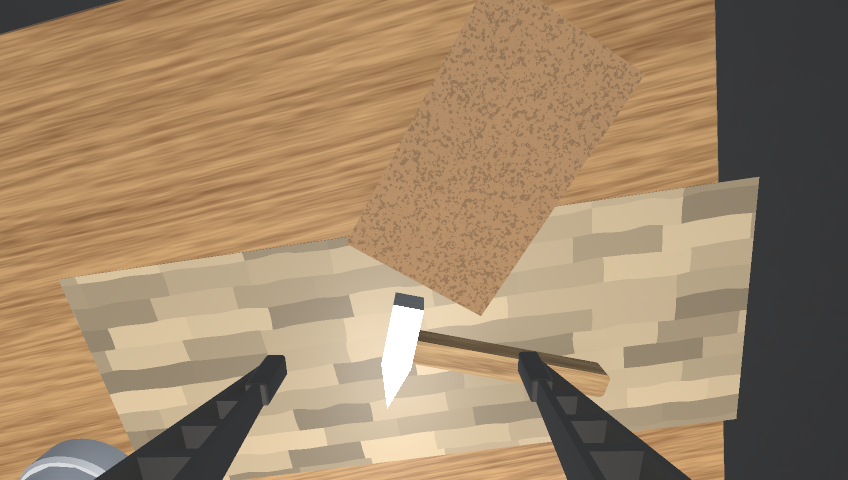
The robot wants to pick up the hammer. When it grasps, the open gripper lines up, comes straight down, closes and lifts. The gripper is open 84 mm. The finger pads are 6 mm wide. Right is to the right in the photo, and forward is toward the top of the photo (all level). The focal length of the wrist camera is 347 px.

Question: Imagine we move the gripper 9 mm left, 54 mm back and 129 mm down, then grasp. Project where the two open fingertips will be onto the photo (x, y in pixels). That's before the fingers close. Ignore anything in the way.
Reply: (345, 325) and (456, 323)

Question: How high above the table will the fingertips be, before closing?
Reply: 5 mm

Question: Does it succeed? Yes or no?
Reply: Yes
